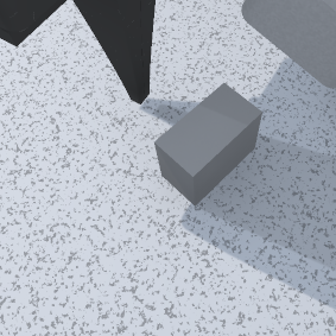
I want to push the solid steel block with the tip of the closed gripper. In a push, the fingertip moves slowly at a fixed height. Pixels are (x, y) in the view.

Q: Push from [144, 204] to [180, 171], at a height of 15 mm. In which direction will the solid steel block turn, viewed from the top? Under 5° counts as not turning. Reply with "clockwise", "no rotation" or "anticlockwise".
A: no rotation
